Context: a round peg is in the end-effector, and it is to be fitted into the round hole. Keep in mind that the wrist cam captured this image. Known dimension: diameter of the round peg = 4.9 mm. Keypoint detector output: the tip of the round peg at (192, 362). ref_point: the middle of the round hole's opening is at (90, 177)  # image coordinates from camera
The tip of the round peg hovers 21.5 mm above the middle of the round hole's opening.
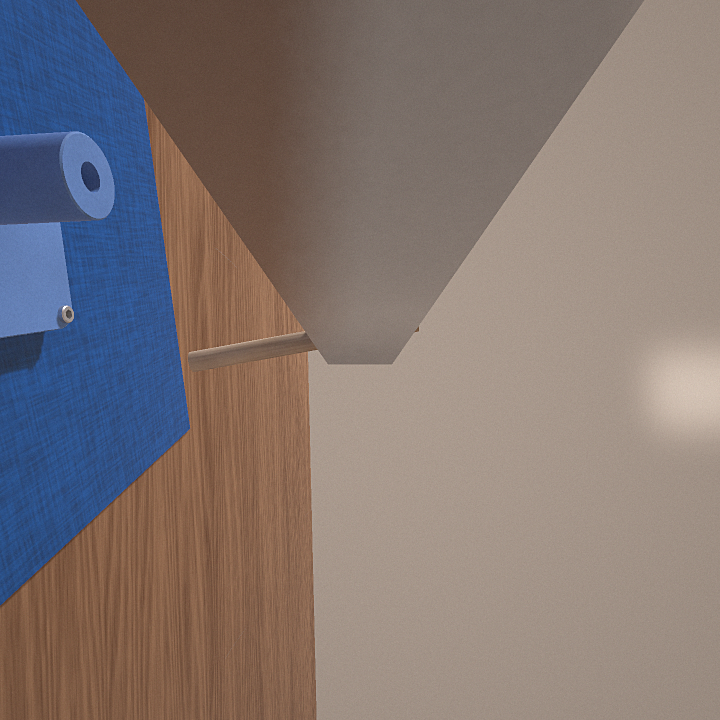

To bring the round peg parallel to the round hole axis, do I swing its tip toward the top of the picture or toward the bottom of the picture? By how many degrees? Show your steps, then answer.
Tip at (192, 362)
20 mm back along its center line: (274, 347)
If it were straight, that would be at (274, 360)
The difference has a component of 11.5 px toward the top of the picture
At about 4.14 px/mm, that's 11.5 / 4.14 = 2.8 mm
Its rear end leans asin(2.8 / 20) = 8° that way, so its tip points toward the bottom of the picture
Answer: 8° up
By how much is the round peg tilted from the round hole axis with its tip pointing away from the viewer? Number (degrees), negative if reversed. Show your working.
Tip at (192, 362)
20 mm back along its center line: (274, 347)
If it were straight, that would be at (274, 360)
The difference has a component of 2.3 px away from the viewer
At about 1.33 px/mm, that's 2.3 / 1.33 = 1.7 mm
Its rear end leans asin(1.7 / 20) = 5° that way, so its tip points toward the viewer
Answer: -5
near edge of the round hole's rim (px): (81, 174)
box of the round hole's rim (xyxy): [80, 161, 100, 192]
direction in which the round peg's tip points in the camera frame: [-0.98, 0.18, 0.02]
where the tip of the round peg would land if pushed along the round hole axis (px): (106, 364)
